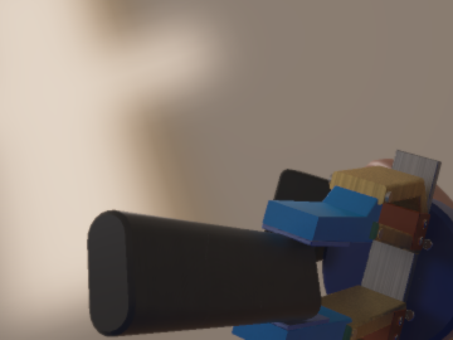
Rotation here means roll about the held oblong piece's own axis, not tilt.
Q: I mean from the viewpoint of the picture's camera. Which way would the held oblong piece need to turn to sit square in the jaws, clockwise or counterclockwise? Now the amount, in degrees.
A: 27 degrees clockwise
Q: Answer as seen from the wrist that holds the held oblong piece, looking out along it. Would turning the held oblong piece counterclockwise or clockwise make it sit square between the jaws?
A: Counterclockwise
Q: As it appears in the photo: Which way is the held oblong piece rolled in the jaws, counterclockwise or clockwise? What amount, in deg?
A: 27 degrees counterclockwise
